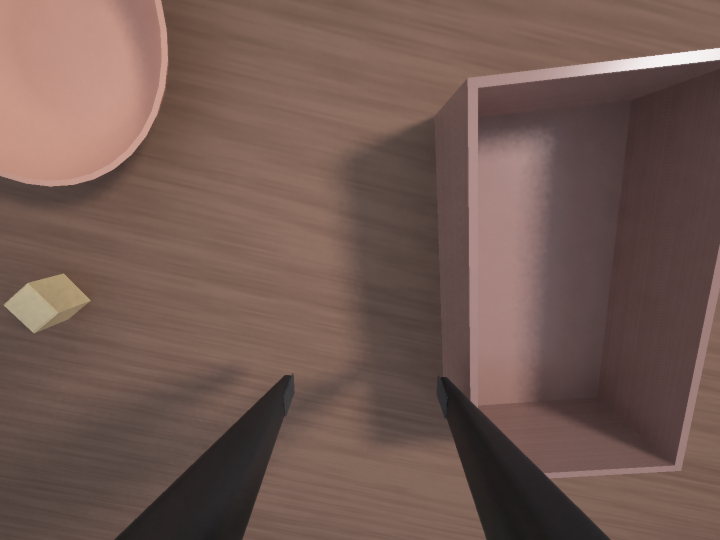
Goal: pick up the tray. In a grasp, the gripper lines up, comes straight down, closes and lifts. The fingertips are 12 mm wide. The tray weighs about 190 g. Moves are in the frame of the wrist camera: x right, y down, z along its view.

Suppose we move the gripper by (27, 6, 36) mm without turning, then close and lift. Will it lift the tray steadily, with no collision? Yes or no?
Yes

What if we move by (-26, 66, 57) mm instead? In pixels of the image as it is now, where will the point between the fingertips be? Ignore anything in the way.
(329, 441)

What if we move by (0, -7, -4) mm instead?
(365, 374)
